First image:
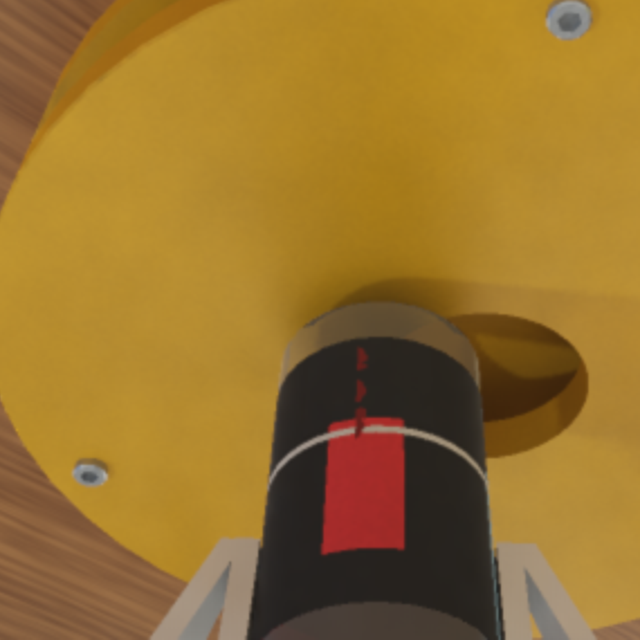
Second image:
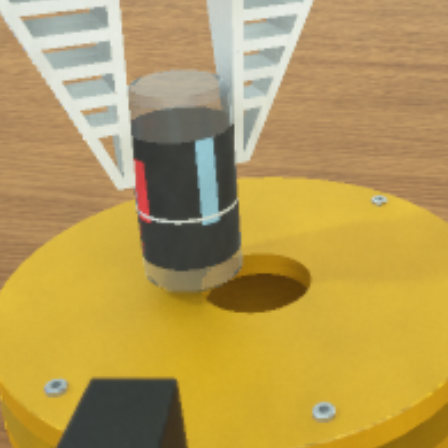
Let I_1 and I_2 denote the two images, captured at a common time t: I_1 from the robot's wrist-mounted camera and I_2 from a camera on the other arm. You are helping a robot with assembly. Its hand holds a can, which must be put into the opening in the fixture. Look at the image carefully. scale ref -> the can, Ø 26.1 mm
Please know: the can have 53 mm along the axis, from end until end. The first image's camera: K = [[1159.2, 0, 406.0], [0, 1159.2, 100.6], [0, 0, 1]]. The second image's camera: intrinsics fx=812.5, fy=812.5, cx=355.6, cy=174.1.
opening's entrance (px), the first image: [481, 389]
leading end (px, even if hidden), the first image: [380, 362]
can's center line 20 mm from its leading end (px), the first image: [378, 488]
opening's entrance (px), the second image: [256, 281]
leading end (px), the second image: [194, 271]
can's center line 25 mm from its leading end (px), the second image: [186, 188]
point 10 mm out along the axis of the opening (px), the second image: [254, 249]
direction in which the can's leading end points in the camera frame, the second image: [0.00, 0.91, 0.41]
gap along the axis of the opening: 3 mm
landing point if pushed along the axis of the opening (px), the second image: [195, 281]
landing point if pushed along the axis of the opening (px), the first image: [380, 344]
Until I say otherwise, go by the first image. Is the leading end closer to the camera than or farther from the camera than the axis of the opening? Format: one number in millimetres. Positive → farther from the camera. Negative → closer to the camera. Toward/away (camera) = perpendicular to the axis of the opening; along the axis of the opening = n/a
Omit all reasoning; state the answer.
-9
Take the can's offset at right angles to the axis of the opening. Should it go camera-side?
No.
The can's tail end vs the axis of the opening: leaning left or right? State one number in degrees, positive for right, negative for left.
+1
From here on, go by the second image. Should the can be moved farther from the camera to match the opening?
No
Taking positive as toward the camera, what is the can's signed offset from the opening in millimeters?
-4 mm
